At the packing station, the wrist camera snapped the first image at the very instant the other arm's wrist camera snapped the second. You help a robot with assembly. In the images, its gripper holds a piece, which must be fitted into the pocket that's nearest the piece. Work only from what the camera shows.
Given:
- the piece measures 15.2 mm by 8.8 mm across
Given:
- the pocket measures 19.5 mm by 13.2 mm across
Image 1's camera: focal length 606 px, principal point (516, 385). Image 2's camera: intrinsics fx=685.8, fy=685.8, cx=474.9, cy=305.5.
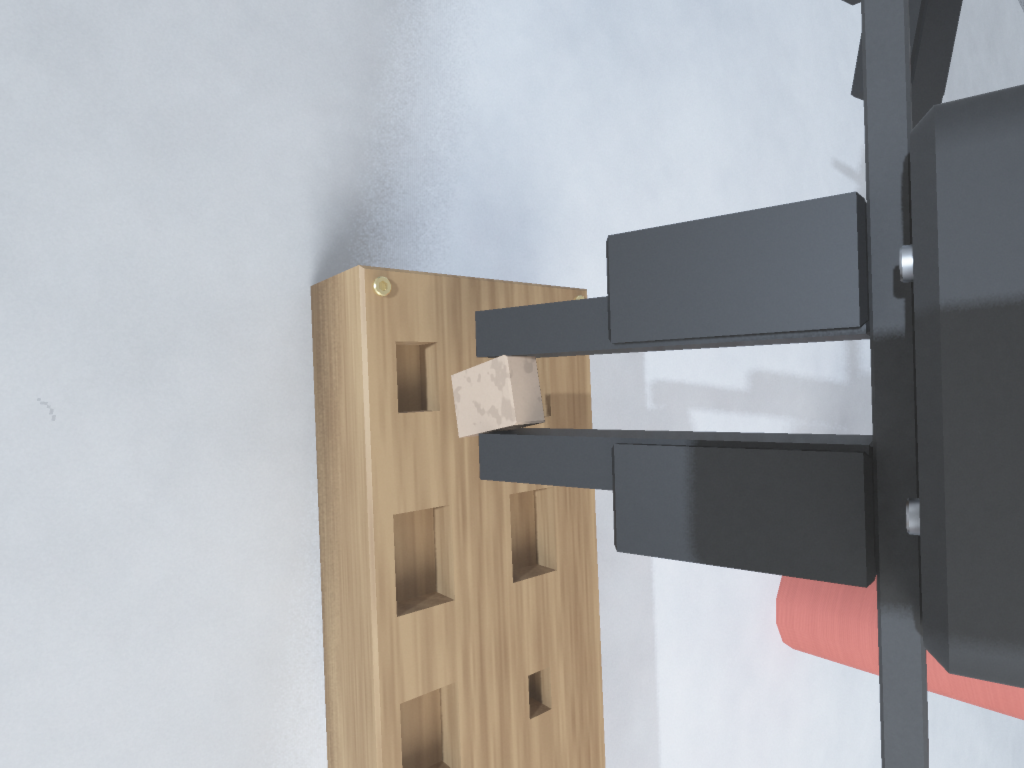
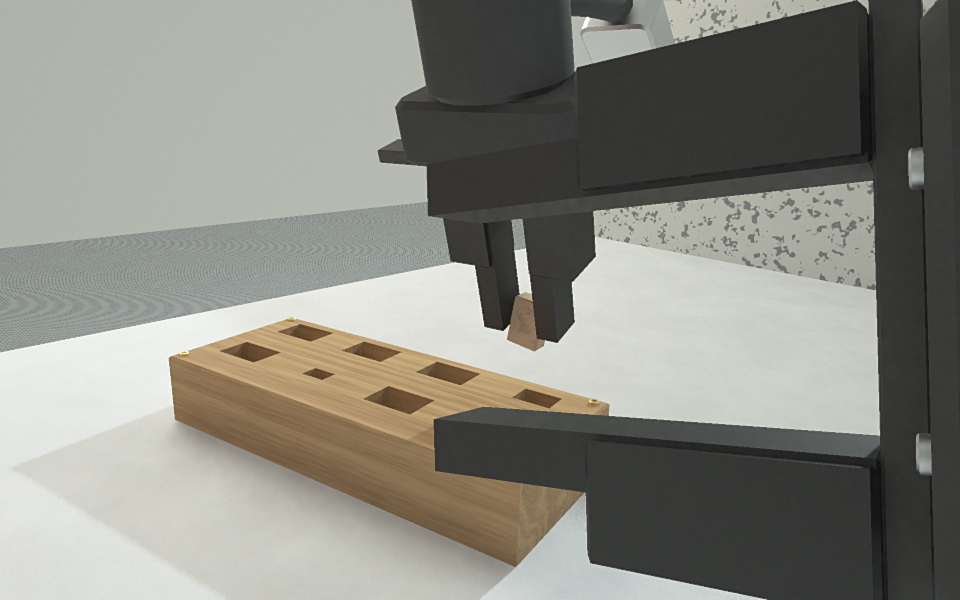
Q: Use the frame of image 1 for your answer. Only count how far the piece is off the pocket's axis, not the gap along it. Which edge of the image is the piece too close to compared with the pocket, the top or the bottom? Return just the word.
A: bottom

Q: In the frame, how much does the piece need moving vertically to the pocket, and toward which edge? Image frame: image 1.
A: 8.1 mm, toward the top edge

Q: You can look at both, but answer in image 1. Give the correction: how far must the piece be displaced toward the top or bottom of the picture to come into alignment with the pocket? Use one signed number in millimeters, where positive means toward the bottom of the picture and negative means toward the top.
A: -8.1 mm

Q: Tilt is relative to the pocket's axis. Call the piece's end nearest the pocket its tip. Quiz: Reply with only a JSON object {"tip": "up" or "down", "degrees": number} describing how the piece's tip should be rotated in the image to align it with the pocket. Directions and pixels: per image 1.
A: {"tip": "up", "degrees": 9}

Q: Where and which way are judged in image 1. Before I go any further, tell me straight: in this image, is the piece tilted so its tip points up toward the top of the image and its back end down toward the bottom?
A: No
